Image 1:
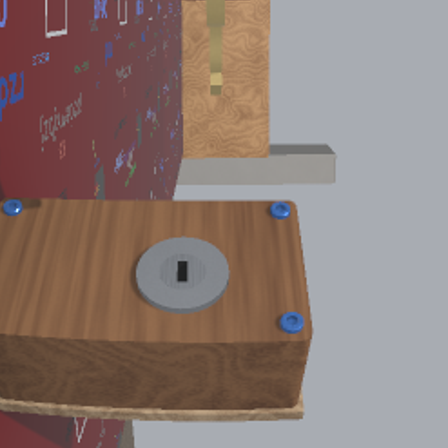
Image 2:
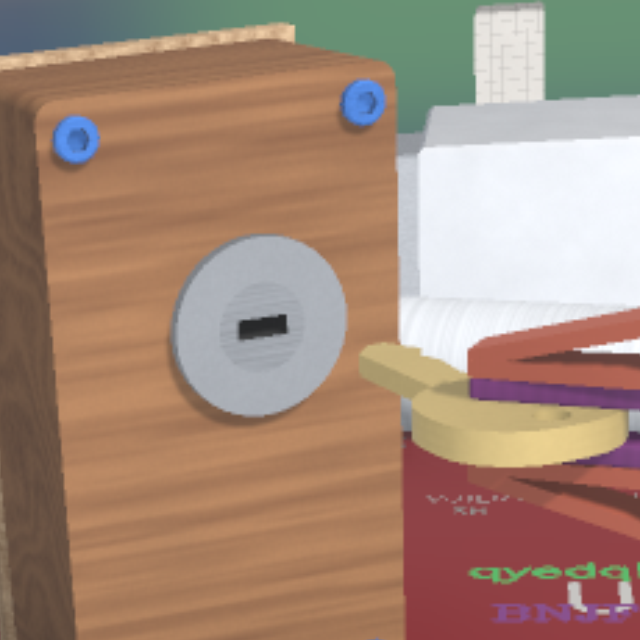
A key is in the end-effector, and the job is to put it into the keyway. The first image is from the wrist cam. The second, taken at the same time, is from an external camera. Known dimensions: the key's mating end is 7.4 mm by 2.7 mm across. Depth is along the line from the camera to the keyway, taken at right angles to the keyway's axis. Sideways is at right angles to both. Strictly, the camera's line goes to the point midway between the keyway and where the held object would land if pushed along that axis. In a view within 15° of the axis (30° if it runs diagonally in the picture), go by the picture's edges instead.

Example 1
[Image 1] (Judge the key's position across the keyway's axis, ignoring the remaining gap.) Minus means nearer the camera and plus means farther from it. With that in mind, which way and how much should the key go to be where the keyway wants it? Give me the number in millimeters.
-7.2 mm

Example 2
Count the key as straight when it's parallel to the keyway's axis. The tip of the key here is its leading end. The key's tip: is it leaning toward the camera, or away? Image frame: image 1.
away

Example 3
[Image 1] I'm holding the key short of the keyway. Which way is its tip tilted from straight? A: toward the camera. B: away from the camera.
B

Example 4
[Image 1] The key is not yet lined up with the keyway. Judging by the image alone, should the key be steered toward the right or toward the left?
Toward the left

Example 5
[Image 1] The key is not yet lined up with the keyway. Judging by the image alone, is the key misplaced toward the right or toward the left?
Toward the right
